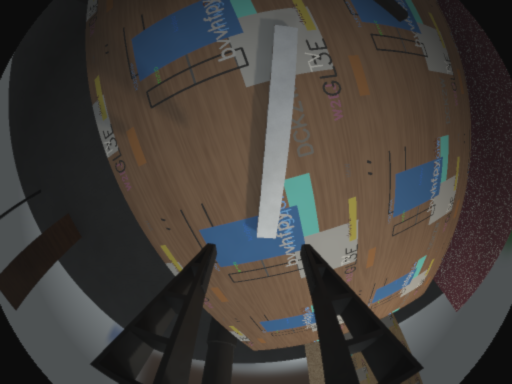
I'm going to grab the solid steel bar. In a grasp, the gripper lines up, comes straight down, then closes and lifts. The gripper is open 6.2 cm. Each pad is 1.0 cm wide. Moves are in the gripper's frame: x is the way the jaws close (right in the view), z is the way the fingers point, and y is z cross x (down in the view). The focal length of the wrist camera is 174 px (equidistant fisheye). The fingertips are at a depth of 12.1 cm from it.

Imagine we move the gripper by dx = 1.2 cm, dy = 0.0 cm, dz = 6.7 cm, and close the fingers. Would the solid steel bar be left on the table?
Yes
